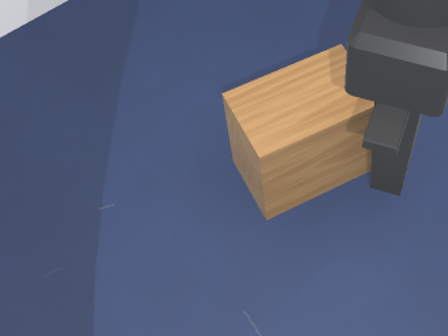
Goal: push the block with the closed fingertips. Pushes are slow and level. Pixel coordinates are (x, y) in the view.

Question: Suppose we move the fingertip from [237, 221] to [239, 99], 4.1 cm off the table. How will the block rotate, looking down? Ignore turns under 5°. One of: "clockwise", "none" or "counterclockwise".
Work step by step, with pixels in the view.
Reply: In the view, it goes mostly up.
The center of mass is at [303, 133]. Projected to the push's height, it's at [303, 122].
The push's line passes left of the center of mass.
Pushing up, left of the center of mass, turns it clockwise.
Answer: clockwise
